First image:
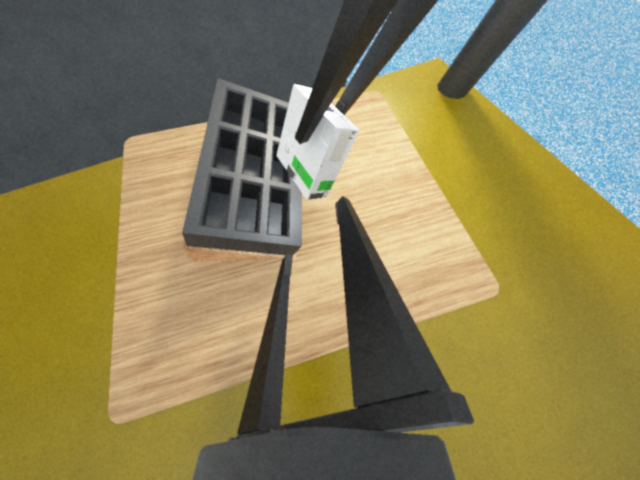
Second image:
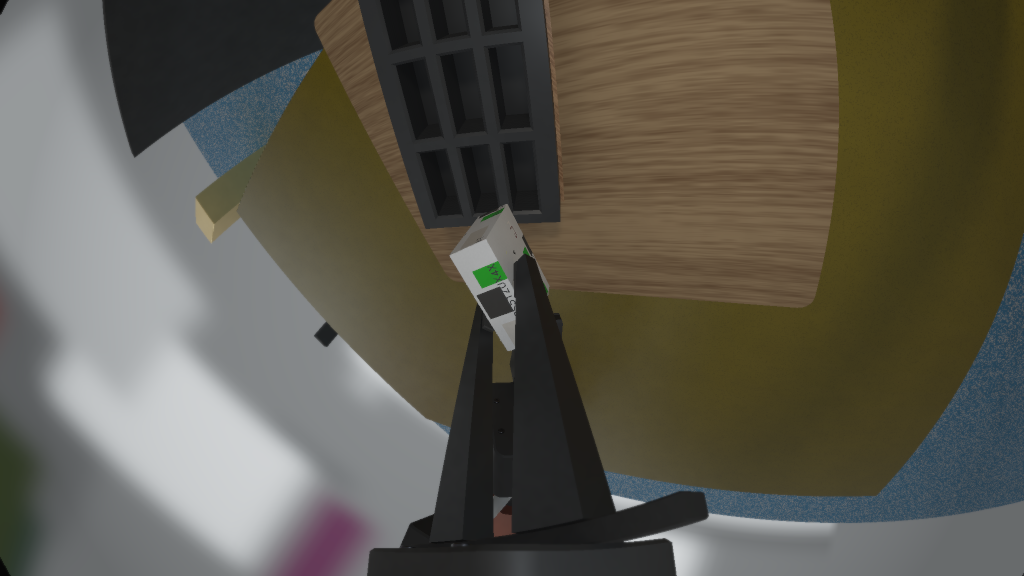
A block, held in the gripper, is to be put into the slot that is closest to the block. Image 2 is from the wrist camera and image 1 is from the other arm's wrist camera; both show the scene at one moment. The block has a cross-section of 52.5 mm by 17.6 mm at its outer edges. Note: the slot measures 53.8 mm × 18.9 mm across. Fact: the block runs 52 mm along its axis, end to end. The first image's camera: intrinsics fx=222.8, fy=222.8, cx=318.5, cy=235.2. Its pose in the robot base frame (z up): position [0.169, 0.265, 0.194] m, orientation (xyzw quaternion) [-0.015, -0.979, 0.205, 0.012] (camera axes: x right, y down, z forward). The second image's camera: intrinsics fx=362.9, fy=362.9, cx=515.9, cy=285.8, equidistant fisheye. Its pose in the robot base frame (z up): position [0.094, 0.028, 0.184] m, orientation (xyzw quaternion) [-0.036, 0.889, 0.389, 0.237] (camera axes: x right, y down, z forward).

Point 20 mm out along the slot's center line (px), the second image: (519, 195)
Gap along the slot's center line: 68 mm
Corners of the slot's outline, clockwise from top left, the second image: (502, 145), (531, 143), (539, 211), (513, 212)
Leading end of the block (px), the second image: (514, 252)
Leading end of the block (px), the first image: (300, 175)

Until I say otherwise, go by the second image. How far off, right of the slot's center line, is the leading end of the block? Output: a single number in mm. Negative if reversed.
2

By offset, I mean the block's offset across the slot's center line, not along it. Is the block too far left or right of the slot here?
right
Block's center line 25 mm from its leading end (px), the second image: (507, 272)
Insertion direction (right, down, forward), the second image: [0.09, -0.72, 0.69]

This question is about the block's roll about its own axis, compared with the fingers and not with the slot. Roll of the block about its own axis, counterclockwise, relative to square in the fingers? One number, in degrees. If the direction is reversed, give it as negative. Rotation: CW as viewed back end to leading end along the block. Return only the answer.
-25
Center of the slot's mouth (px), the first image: (279, 210)
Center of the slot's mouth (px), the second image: (521, 179)

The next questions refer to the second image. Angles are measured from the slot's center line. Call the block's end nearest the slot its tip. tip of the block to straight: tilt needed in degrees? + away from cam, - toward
-17°

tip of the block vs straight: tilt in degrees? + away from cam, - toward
+17°
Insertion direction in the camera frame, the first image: [-0.38, 0.38, 0.84]
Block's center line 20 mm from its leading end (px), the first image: (308, 152)
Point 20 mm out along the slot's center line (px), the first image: (284, 200)
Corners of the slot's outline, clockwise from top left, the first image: (271, 186), (288, 190), (287, 235), (268, 232)
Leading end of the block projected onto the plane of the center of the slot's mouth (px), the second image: (524, 188)

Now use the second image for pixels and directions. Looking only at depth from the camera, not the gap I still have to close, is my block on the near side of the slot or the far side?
It's on the far side.

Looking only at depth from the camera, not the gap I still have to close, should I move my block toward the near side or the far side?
Toward the near side.

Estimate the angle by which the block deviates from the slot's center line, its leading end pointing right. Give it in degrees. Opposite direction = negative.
5

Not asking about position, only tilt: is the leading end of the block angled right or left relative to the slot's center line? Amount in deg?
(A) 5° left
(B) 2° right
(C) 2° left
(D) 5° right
D
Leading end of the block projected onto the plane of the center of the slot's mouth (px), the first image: (279, 216)

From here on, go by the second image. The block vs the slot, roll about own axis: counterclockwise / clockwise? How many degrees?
22° counterclockwise

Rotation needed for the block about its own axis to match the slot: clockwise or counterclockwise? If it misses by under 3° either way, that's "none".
Clockwise

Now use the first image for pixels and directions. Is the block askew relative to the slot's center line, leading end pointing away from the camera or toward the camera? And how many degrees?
16° toward

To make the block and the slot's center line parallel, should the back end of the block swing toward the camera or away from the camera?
Toward
